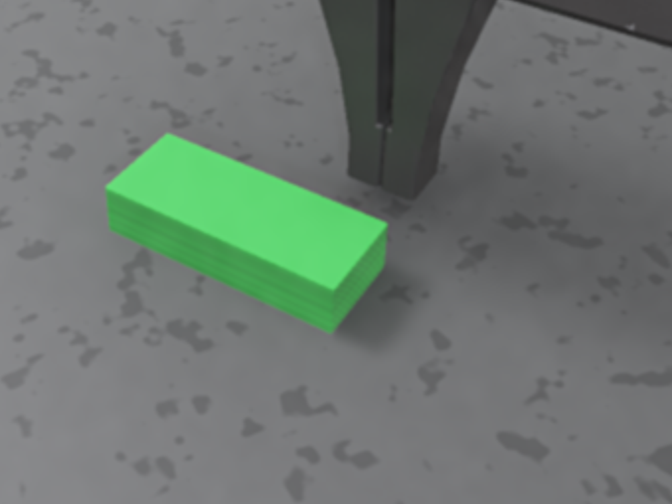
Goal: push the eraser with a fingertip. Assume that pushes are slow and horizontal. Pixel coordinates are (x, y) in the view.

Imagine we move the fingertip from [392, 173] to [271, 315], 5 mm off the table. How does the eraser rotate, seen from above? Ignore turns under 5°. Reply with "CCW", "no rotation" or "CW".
CW
